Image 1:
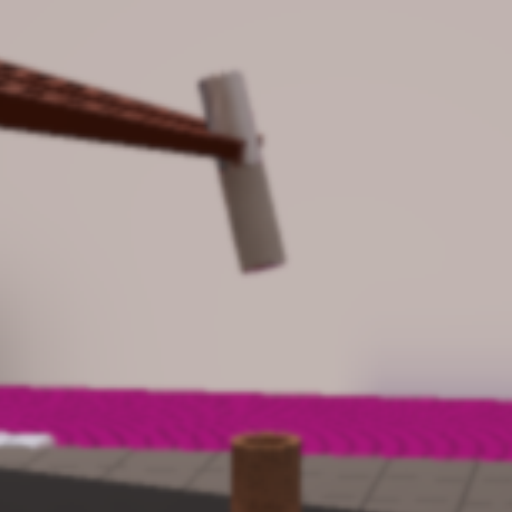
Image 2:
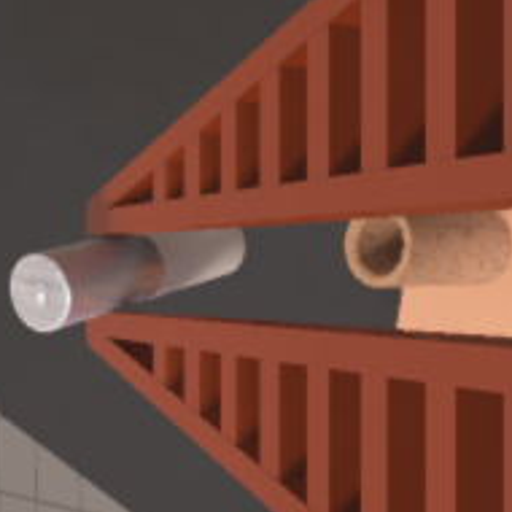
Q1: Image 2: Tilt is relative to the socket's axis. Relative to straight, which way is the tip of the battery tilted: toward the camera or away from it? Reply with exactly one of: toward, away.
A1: away
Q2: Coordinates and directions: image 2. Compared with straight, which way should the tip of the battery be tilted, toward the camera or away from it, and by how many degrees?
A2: Toward the camera, 16°
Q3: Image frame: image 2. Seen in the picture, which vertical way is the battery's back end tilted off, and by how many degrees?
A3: Down, 9°
